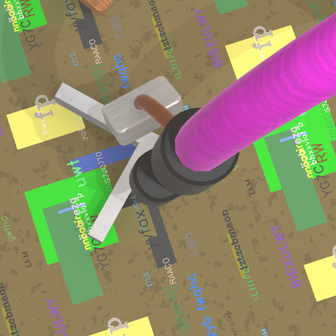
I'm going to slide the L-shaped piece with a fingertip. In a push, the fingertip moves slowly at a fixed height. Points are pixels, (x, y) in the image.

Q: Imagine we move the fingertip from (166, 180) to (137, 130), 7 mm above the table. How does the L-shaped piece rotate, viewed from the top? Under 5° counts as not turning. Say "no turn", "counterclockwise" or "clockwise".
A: counterclockwise

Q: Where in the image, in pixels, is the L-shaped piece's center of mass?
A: (113, 154)

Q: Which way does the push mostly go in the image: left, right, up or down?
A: up
